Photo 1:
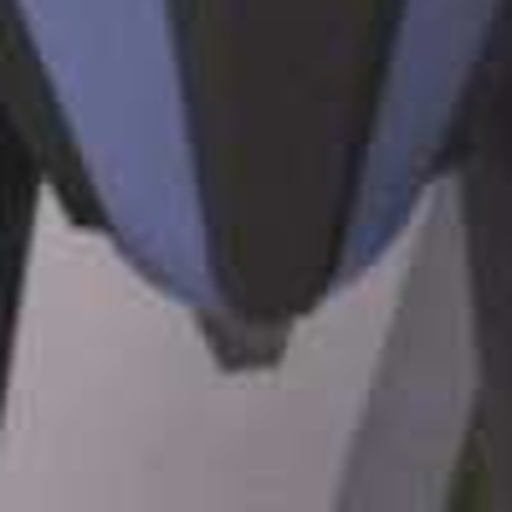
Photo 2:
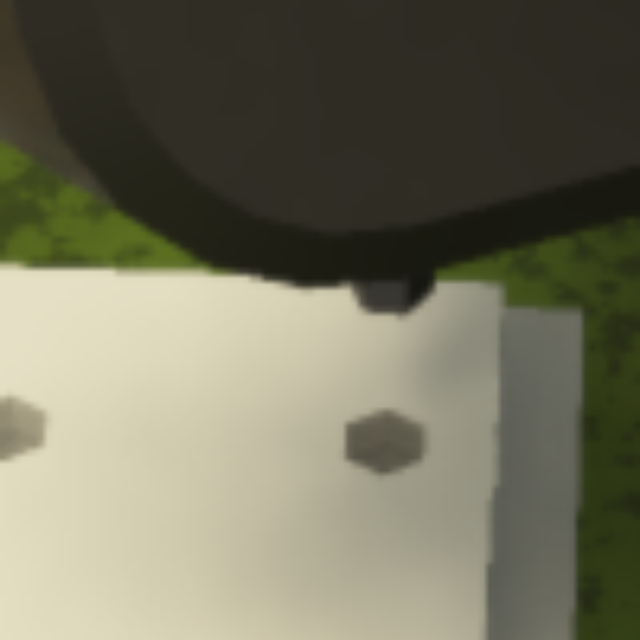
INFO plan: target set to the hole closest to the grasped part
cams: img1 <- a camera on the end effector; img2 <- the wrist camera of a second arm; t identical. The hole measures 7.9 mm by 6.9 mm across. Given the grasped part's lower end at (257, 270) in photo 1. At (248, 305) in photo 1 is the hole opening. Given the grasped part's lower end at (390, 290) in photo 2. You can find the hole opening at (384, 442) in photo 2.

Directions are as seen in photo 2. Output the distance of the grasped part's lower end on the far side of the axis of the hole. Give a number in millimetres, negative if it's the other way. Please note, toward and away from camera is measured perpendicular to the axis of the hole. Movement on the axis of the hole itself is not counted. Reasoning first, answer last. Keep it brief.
Tip at (390, 290), hole at (384, 442)
Gap along the axis ≈ 18.4 mm
Pushed straight in, it lands at (391, 441)
Its miss has a component of 0.2 px away from the camera
Scale that way ≈ 8.55 px/mm
Offset = 0.2 / 8.55 = 0.0 mm
So: 0.0
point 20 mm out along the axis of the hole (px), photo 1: (248, 262)
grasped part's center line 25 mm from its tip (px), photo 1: (257, 203)
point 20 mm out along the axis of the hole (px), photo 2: (382, 276)
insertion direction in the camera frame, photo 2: [0.01, 0.63, 0.77]
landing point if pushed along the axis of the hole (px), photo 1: (256, 309)
